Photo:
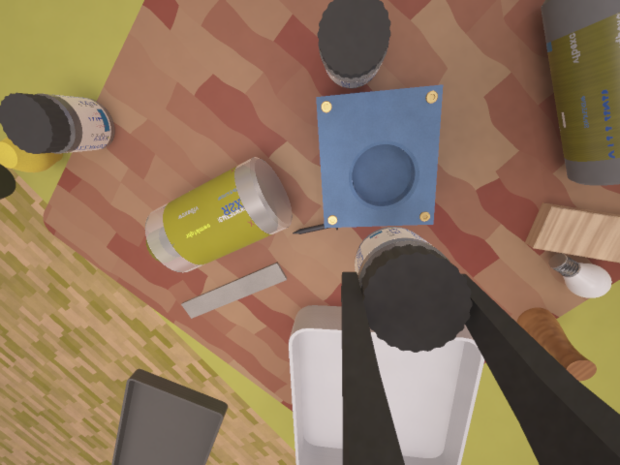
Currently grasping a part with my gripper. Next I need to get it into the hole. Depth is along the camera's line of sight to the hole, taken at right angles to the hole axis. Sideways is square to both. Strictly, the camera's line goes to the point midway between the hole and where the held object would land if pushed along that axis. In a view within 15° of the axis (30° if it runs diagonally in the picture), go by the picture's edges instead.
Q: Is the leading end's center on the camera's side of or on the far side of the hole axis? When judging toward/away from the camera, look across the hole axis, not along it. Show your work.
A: Leading end at [391, 262], hole at [383, 177]
Gap along the axis ≈ 46.8 mm
Pushed straight in, it lands at [381, 229]
Its miss has a component of 48.1 px away from the camera
Scale that way ≈ 1.59 px/mm
Offset = 48.1 / 1.59 = 30.3 mm
=> Far side

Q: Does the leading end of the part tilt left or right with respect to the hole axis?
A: Left

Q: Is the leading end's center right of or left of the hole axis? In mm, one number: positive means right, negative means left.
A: -12.5

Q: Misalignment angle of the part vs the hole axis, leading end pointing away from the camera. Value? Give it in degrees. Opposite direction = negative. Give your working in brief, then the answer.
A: If it were straight, the part would be seen about 27° from end-on
It's seen about 18° from end-on
Its tail end leans 27 - 18 = 9° towards the camera, so its leading end points away from the camera
=> 9

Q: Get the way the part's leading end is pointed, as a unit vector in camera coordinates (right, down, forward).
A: [0.11, -0.18, 0.98]

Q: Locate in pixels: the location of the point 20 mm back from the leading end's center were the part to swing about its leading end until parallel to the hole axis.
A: [397, 283]
